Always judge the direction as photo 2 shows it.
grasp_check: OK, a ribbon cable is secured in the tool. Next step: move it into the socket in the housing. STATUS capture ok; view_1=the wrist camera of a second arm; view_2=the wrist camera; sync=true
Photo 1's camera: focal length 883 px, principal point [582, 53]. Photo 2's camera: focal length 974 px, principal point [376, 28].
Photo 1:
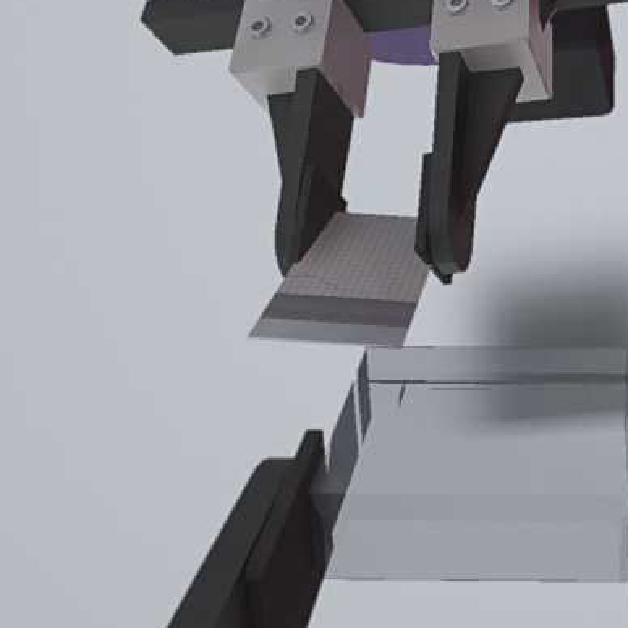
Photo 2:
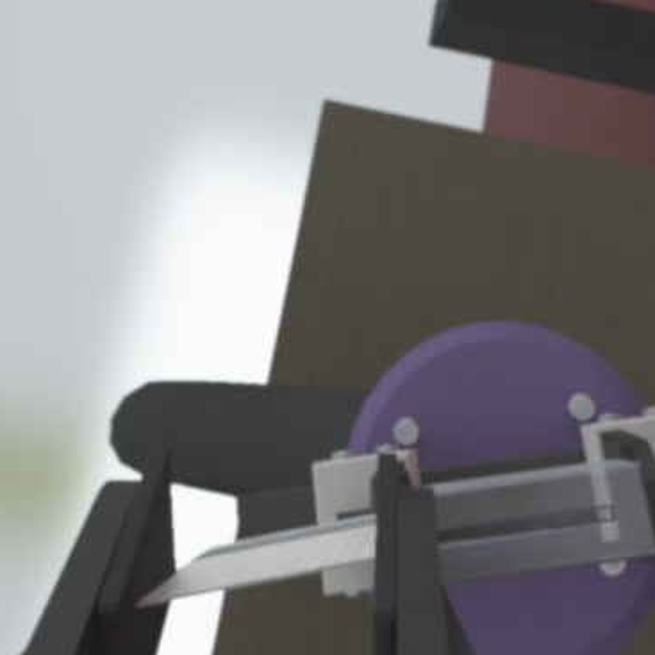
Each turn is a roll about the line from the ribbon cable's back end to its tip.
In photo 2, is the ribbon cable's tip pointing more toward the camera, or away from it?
away

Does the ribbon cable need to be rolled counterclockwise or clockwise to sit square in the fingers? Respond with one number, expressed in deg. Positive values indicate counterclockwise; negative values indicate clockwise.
-12

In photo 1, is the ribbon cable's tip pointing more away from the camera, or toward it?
toward

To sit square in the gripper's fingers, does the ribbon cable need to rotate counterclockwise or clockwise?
clockwise
